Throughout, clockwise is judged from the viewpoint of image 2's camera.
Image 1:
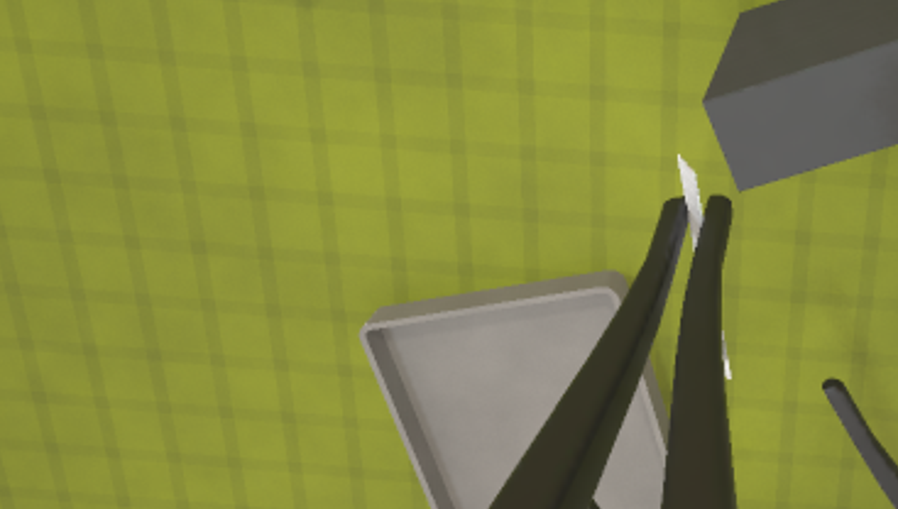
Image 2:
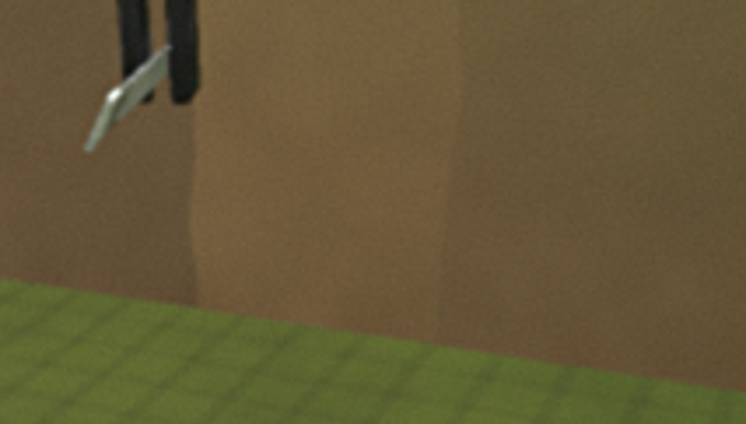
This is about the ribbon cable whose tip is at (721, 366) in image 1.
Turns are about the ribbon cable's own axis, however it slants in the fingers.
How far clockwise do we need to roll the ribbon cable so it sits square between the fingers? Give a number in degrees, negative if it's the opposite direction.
-27.8
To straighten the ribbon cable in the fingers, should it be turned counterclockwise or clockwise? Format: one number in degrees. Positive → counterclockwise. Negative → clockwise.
27.8
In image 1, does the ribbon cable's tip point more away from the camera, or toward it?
away
